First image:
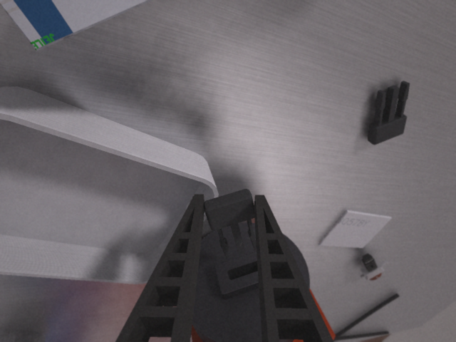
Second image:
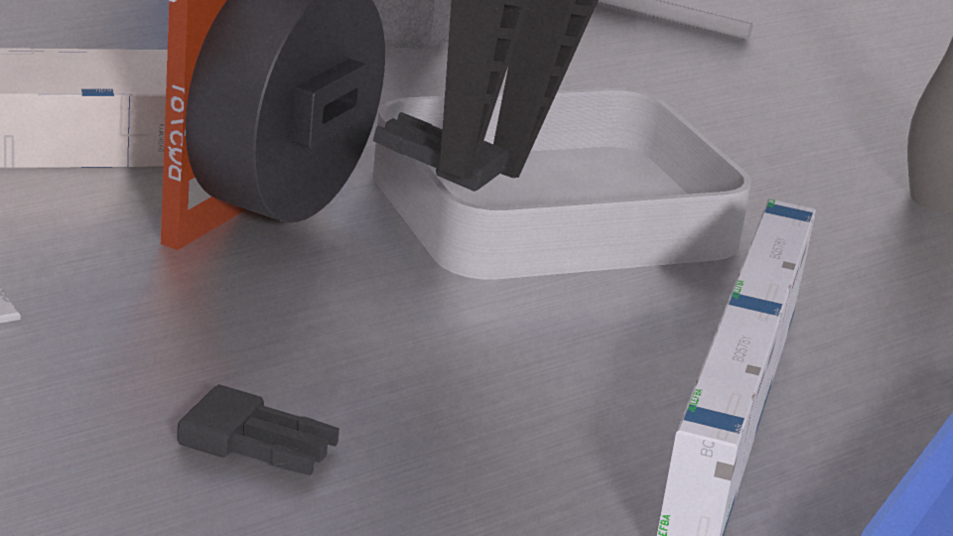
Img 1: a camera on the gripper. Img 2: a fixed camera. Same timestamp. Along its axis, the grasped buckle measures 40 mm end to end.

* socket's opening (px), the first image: [245, 269]
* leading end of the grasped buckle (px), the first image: [241, 250]
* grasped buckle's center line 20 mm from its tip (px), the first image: [234, 226]
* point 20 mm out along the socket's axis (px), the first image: [242, 251]
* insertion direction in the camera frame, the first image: [0.12, 0.76, 0.64]
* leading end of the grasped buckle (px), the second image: [387, 126]
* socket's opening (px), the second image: [340, 105]
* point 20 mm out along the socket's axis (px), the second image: [391, 121]
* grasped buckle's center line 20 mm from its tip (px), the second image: [439, 148]
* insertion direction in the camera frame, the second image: [-0.88, -0.30, 0.37]
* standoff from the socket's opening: 18.5 mm
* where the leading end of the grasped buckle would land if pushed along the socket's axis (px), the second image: [340, 111]
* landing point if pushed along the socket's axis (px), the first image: [244, 266]

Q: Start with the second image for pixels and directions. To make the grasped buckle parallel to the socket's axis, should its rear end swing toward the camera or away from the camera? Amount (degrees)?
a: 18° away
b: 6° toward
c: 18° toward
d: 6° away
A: b

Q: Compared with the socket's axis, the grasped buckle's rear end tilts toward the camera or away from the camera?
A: away

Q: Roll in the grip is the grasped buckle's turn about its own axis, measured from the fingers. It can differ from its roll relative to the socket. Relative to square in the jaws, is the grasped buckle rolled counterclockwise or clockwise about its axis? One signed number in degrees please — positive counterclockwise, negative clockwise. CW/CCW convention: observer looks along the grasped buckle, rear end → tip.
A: 13

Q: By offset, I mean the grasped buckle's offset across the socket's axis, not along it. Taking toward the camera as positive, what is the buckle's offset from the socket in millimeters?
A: -1.0 mm

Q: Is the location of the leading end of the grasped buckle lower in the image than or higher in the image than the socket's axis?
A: lower

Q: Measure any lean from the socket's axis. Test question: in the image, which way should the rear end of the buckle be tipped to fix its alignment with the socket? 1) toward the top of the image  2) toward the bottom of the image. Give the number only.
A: 1

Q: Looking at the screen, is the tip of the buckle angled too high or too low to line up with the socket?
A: Too high
